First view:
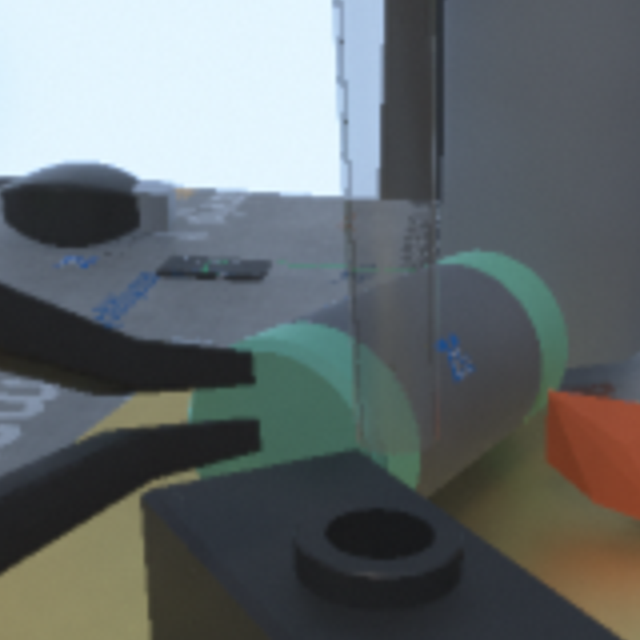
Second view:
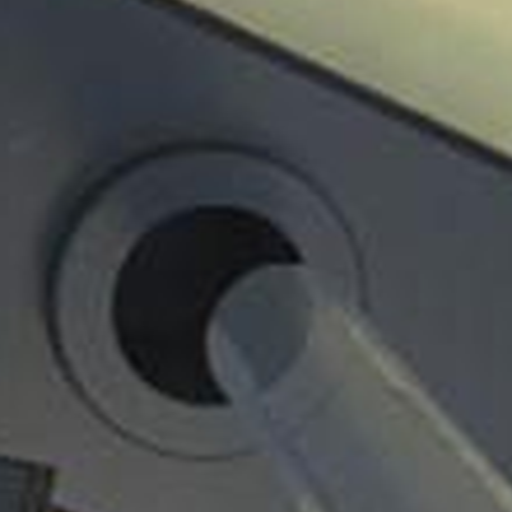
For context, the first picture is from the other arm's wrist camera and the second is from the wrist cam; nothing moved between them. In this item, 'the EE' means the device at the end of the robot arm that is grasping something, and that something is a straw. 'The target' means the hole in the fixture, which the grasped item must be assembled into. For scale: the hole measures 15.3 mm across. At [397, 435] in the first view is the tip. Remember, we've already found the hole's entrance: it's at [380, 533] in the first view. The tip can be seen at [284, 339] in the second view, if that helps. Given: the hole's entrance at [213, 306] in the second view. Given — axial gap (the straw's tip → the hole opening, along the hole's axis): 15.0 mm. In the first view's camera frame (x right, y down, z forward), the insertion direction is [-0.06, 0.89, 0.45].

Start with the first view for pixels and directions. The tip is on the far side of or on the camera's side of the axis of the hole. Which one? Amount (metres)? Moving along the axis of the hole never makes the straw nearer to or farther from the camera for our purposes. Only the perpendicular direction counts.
Camera's side, 0.0009 m
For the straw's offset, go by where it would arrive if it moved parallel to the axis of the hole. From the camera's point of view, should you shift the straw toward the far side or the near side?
The far side
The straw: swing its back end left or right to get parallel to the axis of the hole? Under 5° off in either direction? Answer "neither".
neither
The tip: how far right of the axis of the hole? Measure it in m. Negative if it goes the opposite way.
0.0018
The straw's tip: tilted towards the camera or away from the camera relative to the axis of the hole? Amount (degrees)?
Away, 5°
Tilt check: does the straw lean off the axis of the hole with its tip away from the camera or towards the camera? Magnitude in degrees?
Away, 5°
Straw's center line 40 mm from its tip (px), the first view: [387, 117]
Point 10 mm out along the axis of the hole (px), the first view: [382, 466]
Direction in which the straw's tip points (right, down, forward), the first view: [0.01, 0.85, 0.52]
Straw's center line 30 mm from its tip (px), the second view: [387, 479]
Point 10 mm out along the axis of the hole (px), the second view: [241, 330]
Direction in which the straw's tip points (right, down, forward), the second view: [-0.28, -0.26, 0.92]
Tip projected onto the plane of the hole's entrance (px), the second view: [239, 302]
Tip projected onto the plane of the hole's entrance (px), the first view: [392, 536]
